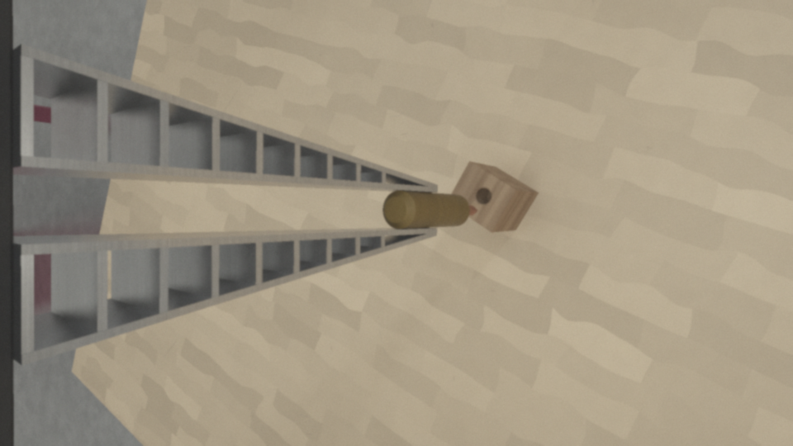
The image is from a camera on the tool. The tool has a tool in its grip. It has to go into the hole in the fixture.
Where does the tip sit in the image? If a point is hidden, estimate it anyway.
[477, 210]
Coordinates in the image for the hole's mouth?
[482, 196]
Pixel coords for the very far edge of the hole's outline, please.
[475, 195]
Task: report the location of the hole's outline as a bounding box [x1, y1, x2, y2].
[475, 187, 490, 204]
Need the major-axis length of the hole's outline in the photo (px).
16 px
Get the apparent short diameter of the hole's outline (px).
15 px
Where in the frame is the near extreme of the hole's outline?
[490, 196]
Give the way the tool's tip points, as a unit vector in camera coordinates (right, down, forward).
[0.53, -0.01, 0.85]
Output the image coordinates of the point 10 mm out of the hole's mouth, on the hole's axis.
[472, 195]
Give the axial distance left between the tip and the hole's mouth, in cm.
0.47 cm
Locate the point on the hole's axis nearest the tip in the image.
[478, 195]
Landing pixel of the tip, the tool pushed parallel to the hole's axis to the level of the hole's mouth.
[481, 210]
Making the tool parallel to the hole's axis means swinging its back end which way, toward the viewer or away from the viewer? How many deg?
0°
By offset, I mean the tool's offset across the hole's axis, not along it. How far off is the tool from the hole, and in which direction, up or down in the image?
6.0 mm down
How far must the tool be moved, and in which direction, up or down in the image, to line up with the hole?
6.0 mm up
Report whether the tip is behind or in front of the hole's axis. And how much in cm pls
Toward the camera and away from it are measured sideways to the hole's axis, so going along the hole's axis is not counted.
behind, 0.03 cm
